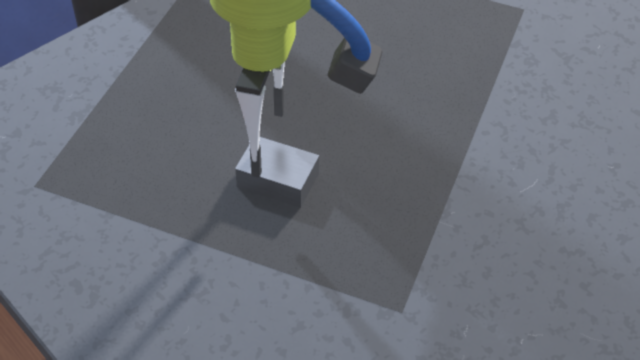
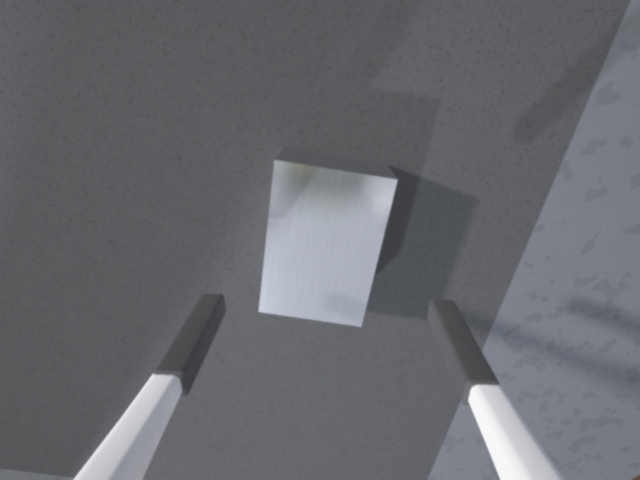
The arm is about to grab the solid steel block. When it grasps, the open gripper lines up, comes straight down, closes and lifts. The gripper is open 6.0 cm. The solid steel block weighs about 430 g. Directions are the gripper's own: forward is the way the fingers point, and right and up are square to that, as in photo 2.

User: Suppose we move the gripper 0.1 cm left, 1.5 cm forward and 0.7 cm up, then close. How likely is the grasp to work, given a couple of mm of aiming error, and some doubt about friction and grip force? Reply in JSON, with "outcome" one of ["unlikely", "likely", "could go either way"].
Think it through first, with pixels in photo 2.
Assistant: Open fingertips: (232, 260) and (416, 264)
Their height above the table: 3.3 cm
Way in: clear.
Between the pads: nothing. They close 0.9 cm short of it.
Answer: {"outcome": "unlikely"}

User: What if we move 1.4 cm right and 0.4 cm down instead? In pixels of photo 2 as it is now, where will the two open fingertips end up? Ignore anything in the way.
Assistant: (272, 316) and (473, 321)

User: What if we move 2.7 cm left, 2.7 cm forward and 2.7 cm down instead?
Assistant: (183, 321) and (333, 325)

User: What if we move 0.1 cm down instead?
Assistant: (225, 305) and (427, 310)

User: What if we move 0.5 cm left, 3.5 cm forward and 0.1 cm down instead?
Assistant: (236, 255) and (392, 259)
